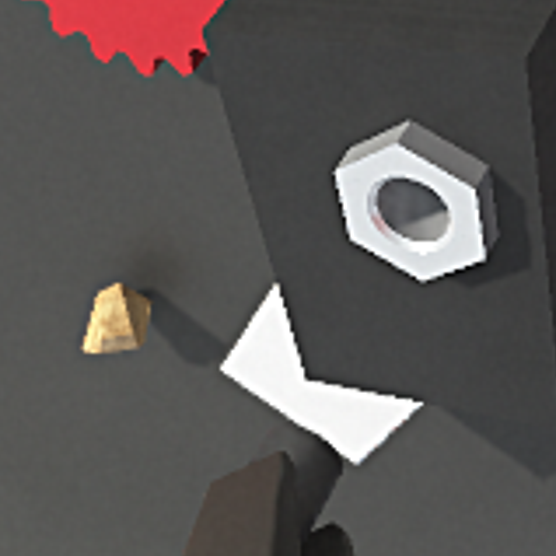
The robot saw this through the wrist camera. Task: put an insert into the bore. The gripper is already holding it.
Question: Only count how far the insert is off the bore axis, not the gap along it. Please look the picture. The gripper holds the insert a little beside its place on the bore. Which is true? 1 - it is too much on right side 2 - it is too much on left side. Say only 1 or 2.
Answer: 1
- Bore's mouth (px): (410,215)
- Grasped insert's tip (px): (304,454)
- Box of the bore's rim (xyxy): [373, 182, 447, 247]
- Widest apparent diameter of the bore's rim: 81 px
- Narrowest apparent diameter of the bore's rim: 56 px
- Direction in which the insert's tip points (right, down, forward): [0.41, -0.75, 0.52]
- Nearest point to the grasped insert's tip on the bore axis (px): (275,440)
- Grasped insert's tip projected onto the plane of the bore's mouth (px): (435,228)
